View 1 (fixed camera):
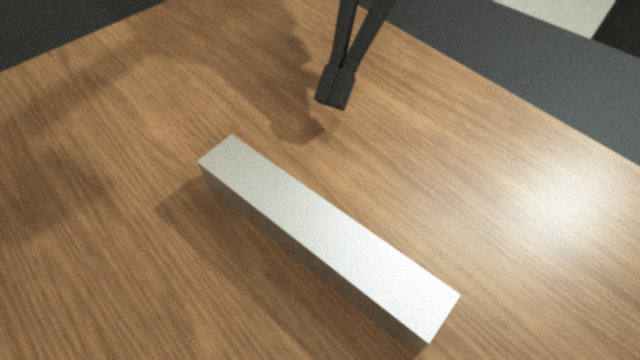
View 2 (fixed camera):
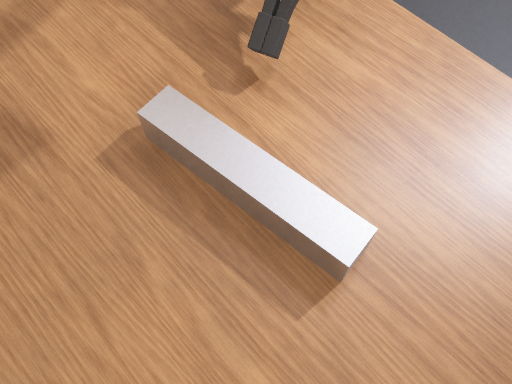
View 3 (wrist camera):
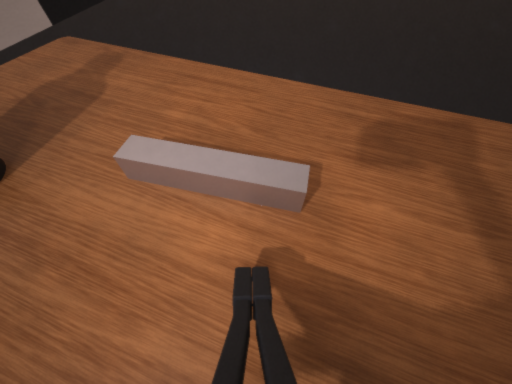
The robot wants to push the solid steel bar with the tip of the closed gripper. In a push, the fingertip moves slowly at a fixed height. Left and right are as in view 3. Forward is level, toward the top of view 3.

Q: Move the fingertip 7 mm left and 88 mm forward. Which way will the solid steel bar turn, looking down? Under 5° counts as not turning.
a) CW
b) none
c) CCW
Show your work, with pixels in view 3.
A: The push goes from (251, 277) to (244, 153).
In view 3, it goes mostly up.
The center of mass is at (212, 172). Projected to the push's height, it's at (211, 168).
The push's line passes right of the center of mass.
Pushing up, right of the center of mass, turns it counterclockwise.
Answer: c
